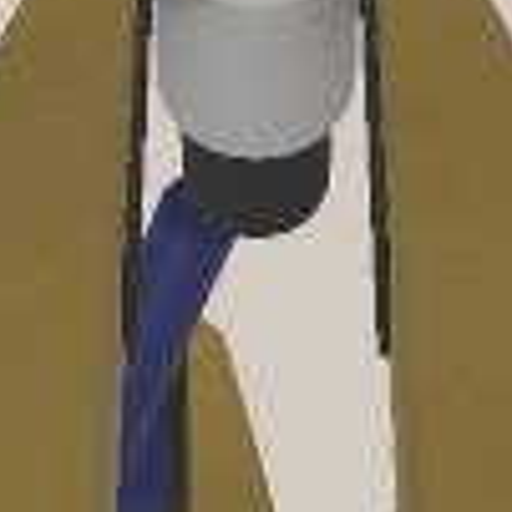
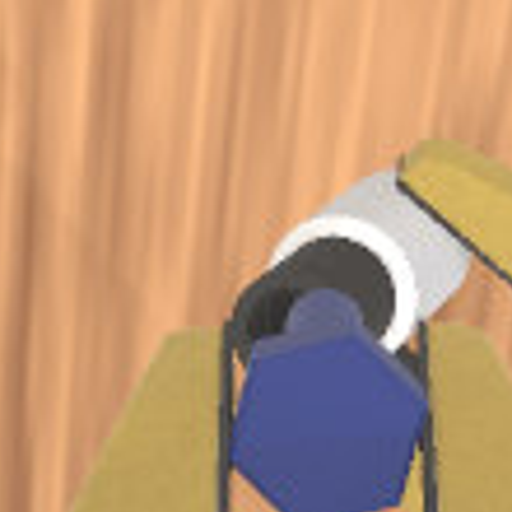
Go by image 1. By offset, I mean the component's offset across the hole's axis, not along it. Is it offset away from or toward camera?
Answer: Toward

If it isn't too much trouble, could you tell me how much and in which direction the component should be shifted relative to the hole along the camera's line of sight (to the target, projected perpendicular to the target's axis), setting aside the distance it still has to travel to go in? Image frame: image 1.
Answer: 1.4 mm away from the camera

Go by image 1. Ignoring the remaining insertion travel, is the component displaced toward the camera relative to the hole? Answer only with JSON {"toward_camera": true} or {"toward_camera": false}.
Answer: {"toward_camera": true}

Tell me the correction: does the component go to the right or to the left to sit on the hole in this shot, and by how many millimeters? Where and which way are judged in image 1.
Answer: To the right, 4.0 millimeters

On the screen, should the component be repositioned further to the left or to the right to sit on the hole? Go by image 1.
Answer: It should be repositioned further to the right.

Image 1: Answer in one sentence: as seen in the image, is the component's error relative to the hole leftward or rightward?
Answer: Its error is leftward.

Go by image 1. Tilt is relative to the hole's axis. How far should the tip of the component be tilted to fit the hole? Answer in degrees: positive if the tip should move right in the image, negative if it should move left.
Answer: -17°

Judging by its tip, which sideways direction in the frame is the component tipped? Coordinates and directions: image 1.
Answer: Right

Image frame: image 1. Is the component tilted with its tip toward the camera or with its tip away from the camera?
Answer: It's tilted 9° with its tip away from the camera.

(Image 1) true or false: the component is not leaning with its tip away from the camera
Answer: false

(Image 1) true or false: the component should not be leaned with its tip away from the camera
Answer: true
